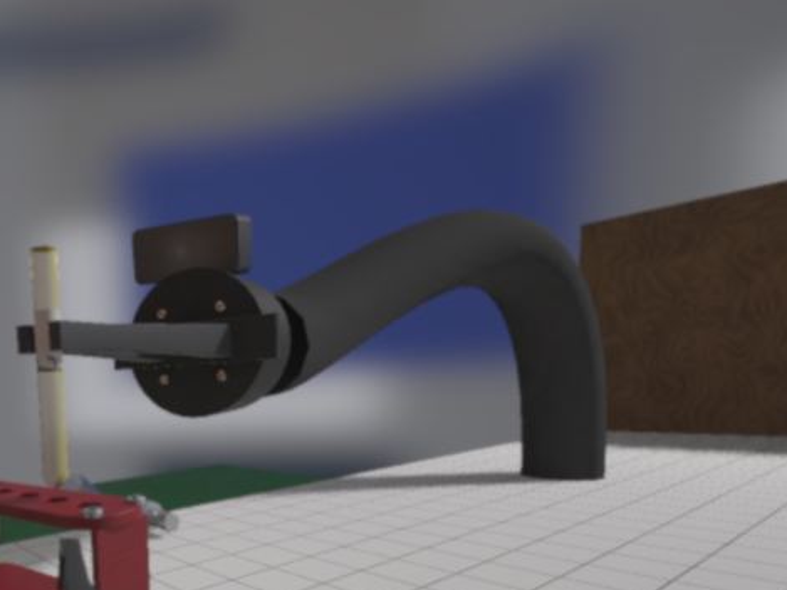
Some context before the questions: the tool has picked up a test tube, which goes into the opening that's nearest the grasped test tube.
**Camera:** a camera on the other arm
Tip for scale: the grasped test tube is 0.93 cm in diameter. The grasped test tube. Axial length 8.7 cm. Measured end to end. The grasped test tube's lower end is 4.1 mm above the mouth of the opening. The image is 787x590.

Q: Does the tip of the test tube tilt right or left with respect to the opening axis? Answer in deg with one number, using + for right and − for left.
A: 0

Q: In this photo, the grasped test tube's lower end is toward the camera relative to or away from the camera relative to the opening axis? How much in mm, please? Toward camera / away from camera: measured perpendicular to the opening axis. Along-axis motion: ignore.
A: Can't tell exactly from this view: probably between 3.0 mm toward and 11.0 mm away. I'd look again from closer, or from another side.

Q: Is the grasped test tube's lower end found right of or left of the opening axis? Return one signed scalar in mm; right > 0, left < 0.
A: 0.6

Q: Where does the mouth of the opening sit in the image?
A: (55, 499)

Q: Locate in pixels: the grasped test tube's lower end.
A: (56, 487)

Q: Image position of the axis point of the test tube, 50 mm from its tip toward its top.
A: (48, 353)

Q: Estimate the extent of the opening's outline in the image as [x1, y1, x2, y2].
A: [41, 497, 68, 502]

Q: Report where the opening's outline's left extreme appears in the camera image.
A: (41, 500)

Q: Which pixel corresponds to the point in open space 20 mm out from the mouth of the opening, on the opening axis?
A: (52, 446)

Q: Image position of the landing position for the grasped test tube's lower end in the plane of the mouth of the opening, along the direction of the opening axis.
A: (56, 498)
